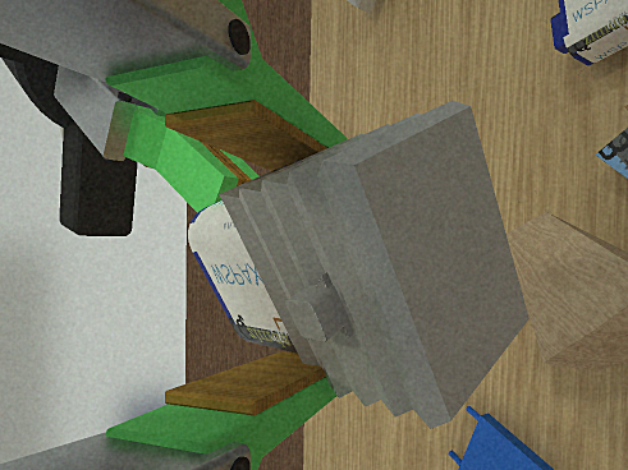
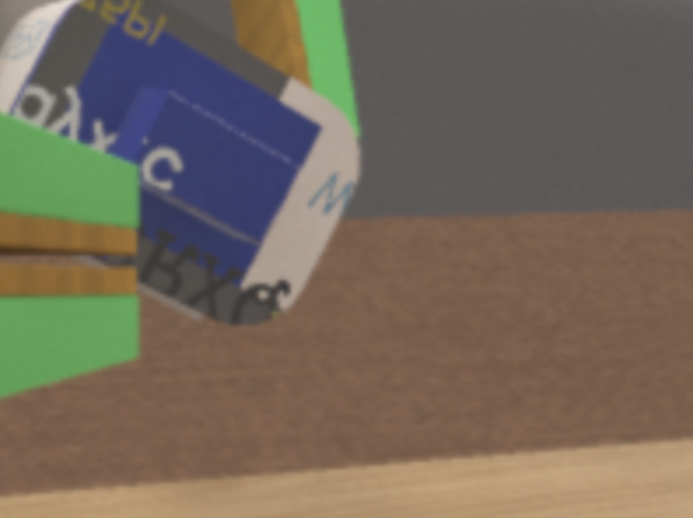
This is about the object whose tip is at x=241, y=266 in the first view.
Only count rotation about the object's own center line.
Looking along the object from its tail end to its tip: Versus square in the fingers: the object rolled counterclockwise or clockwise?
Counterclockwise
